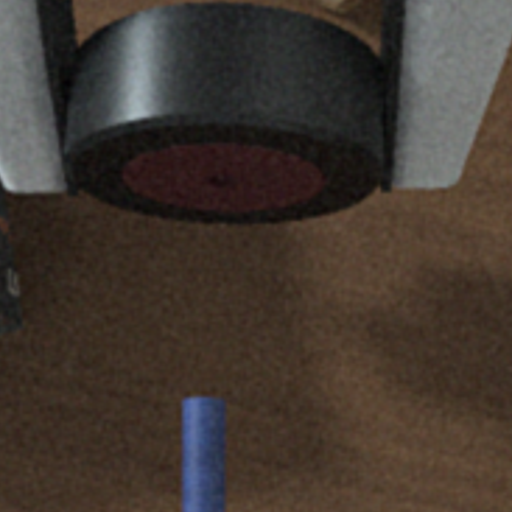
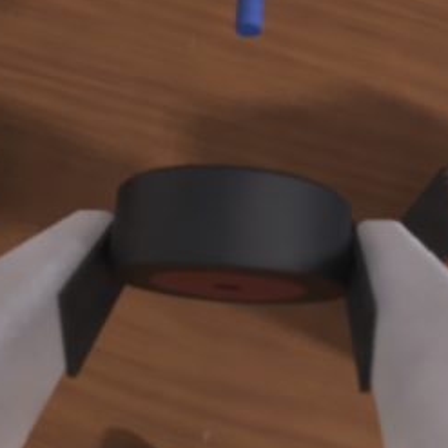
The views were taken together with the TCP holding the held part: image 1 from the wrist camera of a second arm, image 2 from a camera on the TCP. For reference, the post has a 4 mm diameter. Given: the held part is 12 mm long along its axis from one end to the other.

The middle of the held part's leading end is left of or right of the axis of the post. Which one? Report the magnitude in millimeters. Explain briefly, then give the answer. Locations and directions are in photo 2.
Leading end at (234, 202), post at (248, 30)
Gap along the axis ≈ 24.4 mm
Pushed straight on, it lands at (243, 53)
Its miss has a component of 3.5 px left
Scale that way ≈ 6.5 px/mm
Offset = 3.5 / 6.5 = 0.5 mm
Answer: 0.5 mm left

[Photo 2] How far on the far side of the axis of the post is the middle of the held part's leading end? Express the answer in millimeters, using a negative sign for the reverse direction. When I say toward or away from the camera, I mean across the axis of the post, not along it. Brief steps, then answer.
Photo 2: leading end at (234, 202), post at (248, 30)
Photo 1: leading end at (223, 181), post at (204, 400)
Let g be the gap along the axis, d the offset away from photo 2's camera, and s the offset to the right in photo 2
s ≈ -0.5 mm
In photo 2 it looks 24.6 mm out along the axis: 0.86 g + 0.51 d = 24.6
In photo 1 it looks 23.4 mm out along the axis: 0.99 g - 0.12 d - 0.02 s = 23.4
Solving: g = 24.5 mm, d = 7.0 mm
Answer: +7.0

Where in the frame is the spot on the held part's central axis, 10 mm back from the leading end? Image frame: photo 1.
(227, 95)

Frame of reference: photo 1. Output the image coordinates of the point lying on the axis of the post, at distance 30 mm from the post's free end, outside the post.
(209, 107)

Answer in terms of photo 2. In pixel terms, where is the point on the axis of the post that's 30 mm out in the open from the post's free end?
(236, 227)

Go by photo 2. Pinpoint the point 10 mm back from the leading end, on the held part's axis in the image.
(229, 270)

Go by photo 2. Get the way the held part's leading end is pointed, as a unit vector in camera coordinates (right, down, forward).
[0.05, -0.92, 0.39]

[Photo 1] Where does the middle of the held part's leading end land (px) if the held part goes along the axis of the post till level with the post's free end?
(220, 409)
